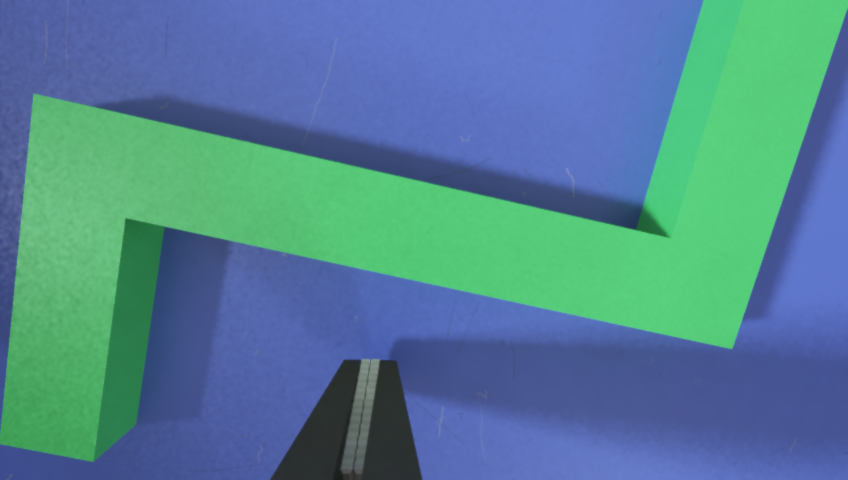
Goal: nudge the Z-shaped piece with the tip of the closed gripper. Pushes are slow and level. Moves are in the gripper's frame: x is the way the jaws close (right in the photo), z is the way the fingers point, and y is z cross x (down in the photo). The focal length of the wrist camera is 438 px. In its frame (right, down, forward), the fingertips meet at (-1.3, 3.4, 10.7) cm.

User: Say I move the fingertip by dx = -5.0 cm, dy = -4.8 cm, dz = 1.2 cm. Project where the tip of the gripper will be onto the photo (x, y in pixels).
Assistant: (150, 167)

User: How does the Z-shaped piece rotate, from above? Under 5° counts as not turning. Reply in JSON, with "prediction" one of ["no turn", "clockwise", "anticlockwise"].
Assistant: {"prediction": "clockwise"}
